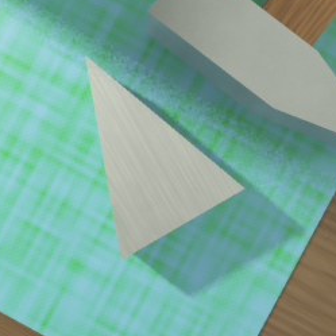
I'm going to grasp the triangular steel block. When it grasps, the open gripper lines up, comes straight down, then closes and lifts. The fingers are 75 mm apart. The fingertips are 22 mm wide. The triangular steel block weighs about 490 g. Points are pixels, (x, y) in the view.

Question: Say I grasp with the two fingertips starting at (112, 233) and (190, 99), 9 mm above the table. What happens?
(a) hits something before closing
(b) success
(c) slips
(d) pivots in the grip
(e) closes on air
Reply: a
